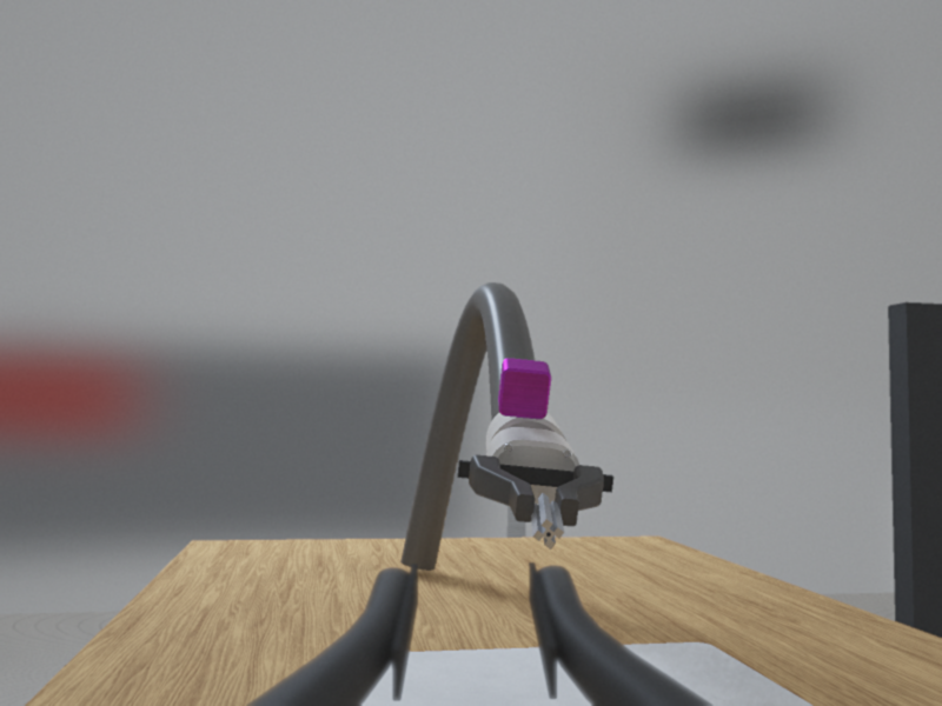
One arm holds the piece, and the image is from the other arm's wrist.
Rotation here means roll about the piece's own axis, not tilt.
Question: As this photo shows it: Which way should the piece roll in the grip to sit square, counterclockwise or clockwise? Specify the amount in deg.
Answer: Counterclockwise, 30.5°

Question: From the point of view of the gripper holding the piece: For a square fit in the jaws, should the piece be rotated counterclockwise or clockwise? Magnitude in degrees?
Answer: Clockwise, 30.5°

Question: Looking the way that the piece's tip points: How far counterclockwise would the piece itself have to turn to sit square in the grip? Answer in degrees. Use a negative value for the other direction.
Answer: -30.5
